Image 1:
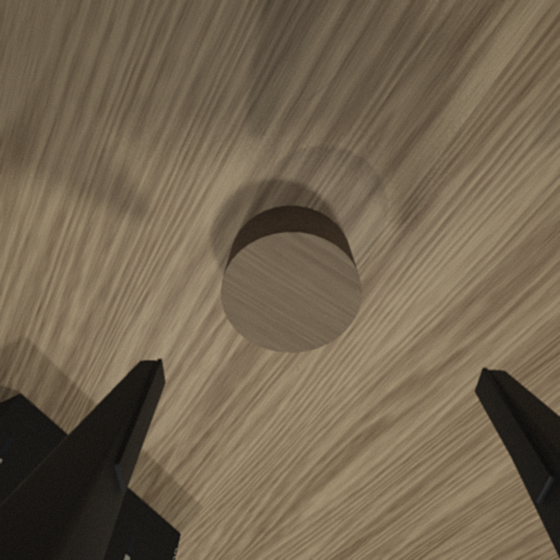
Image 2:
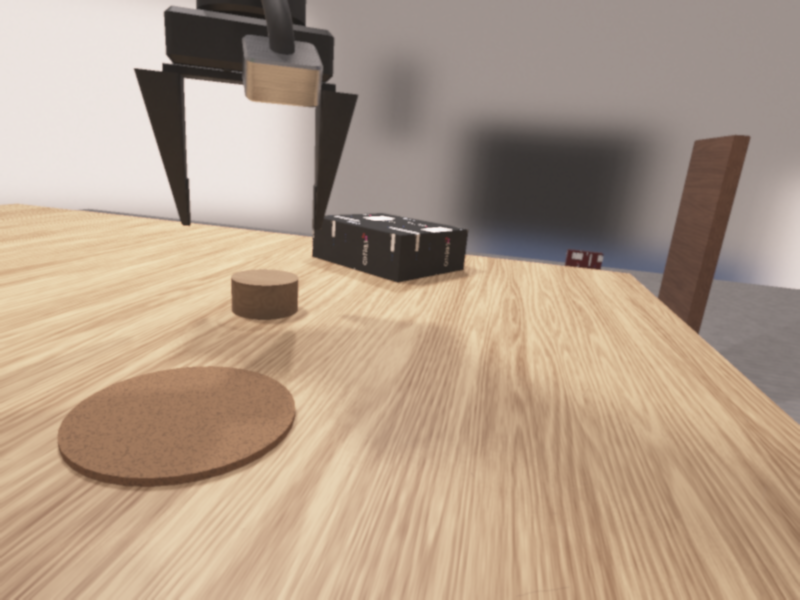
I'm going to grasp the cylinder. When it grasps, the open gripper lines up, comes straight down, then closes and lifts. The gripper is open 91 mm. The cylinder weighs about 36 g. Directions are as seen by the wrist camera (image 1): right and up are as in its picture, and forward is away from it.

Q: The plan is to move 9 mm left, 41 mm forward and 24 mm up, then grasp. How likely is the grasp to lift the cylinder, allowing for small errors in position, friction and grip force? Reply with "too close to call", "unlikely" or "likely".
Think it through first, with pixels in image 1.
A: Open fingertips: (171, 285) and (404, 292)
Their height above the table: 20 mm
Way in: clear.
The fingers overlap it by 8 mm from their tips.
Width at the pads: 51 mm
Once gripped, the pads press on it head-on.
Weight: about 36 g
Center of mass: (290, 279), 1 mm horizontally from the middle of where it's gripped
The pads can hold that.
Answer: likely

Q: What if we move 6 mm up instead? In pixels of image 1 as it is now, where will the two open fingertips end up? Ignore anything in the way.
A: (165, 349) and (479, 358)

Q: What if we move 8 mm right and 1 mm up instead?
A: (193, 366) and (506, 375)

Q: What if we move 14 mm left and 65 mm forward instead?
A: (173, 338) and (376, 344)

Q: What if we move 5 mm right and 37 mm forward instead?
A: (204, 349) and (443, 355)
